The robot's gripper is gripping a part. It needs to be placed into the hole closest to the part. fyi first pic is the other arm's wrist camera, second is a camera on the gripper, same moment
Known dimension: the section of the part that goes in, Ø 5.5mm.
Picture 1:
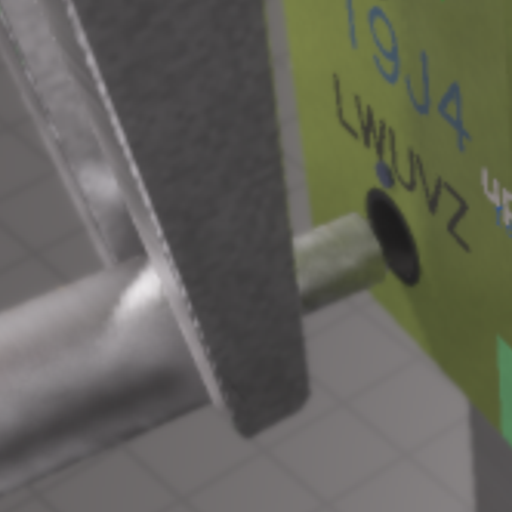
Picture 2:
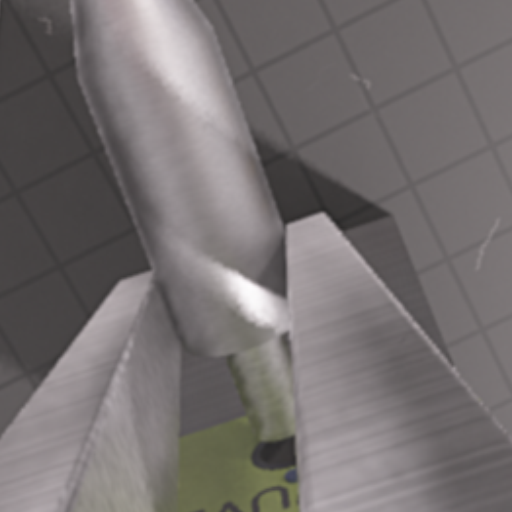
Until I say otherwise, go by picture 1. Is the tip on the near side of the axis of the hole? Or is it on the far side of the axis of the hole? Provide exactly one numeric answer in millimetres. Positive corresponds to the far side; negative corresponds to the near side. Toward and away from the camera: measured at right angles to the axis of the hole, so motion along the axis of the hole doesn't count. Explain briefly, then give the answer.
Picture 1: tip at (375,244), hole at (393,237)
Picture 2: tip at (286,431), hole at (292,446)
Let g be the gap along the axis, d the offset away from picture 1's camera, and s the offset downward in picture 1
s ≈ 0.0 mm
In picture 1 it looks 1.4 mm out along the axis: 0.93 g + 0.36 d = 1.4
In picture 2 it looks -0.1 mm across the axis (right is positive): 0.79 d - 0.61 s = -0.1
Solving: g = 1.6 mm, d = -0.1 mm
Answer: -0.1
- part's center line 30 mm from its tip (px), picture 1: (8,401)
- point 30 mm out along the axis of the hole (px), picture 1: (28,393)
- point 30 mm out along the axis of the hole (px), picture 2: (176,135)
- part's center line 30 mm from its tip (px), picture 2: (169,118)
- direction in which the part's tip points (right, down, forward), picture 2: [0.33, 0.87, 0.36]
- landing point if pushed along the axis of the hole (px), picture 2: (291,446)
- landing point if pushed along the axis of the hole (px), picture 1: (393,236)
